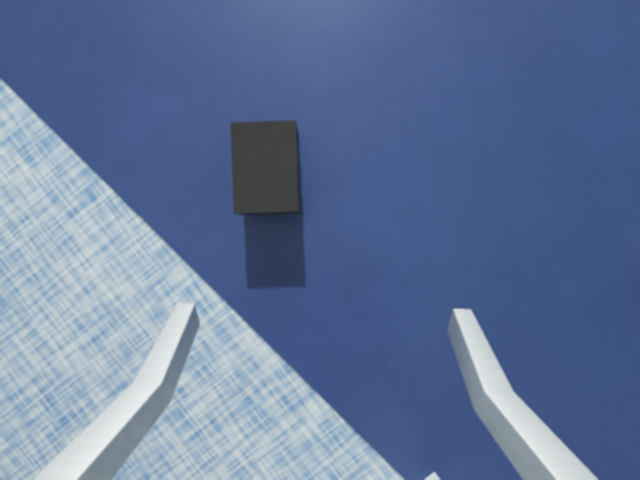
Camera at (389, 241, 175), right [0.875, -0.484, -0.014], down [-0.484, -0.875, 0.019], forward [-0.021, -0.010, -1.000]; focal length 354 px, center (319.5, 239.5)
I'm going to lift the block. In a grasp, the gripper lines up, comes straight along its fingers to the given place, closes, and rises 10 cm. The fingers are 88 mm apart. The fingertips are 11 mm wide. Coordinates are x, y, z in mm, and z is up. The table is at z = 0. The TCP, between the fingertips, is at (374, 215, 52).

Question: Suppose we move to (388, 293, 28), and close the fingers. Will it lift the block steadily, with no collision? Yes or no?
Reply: No
